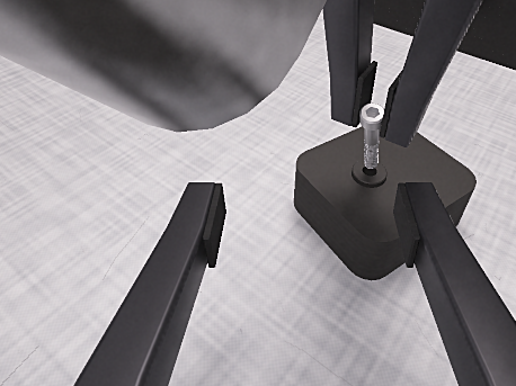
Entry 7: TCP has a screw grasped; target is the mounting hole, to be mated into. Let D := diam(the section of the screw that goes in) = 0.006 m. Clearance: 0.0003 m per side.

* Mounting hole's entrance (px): x=369, y=170
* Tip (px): x=370, y=163
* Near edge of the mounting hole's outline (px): x=368, y=175
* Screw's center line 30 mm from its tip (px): x=372, y=125
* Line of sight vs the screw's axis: 29 deg
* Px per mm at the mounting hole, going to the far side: 1.5
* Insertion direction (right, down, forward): [-0.06, 0.77, 0.63]

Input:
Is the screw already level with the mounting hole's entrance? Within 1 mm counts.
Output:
No
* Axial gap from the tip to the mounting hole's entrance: 5.2 mm

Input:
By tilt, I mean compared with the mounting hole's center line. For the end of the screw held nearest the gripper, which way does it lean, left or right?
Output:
left

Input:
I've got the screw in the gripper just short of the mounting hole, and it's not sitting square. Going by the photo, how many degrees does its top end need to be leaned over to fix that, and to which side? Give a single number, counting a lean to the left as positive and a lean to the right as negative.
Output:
-5°

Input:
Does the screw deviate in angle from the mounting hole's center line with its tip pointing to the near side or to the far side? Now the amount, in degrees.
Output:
Far side, 20 deg

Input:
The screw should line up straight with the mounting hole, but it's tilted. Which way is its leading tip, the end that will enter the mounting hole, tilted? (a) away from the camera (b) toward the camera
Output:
a
